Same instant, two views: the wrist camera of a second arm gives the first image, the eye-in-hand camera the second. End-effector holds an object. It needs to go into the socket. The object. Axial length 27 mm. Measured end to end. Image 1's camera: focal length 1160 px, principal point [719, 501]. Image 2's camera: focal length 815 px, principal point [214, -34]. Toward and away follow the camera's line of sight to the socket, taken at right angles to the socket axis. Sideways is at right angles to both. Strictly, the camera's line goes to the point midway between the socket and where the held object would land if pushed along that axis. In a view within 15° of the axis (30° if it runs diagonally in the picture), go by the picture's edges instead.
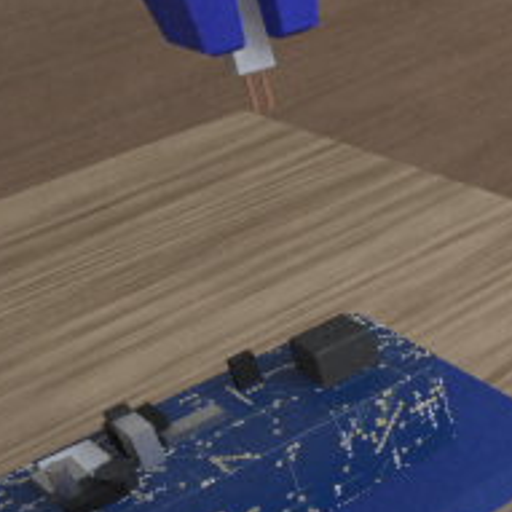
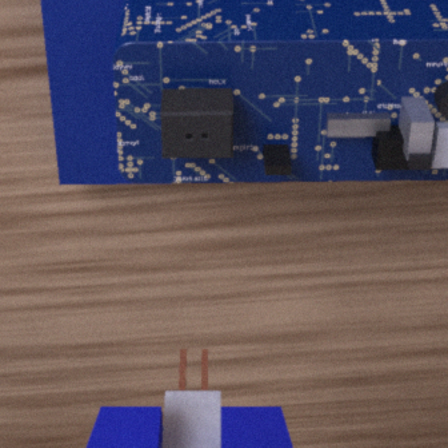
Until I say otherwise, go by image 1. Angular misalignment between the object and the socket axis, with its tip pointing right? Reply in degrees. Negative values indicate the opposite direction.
0

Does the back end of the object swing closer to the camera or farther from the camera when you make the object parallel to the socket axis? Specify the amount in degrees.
3° closer

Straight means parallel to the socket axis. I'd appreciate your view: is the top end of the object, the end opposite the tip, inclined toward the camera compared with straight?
No

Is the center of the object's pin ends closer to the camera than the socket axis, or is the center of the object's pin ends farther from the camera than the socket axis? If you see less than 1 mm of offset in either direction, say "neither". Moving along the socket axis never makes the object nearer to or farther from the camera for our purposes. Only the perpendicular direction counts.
neither
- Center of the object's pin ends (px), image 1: [263, 109]
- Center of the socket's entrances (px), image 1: [329, 333]
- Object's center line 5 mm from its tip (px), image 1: [254, 77]
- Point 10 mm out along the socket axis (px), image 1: [314, 283]
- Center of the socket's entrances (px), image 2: [197, 136]
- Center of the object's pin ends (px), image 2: [194, 350]
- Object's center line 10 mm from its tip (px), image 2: [192, 433]
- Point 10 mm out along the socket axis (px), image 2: [197, 177]
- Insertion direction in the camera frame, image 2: [-0.02, -0.43, 0.90]
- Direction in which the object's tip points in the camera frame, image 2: [0.00, -0.46, 0.89]
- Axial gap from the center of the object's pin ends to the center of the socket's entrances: 40.4 mm
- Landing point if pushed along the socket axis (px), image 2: [195, 139]
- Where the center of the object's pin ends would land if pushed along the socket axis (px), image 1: [329, 331]
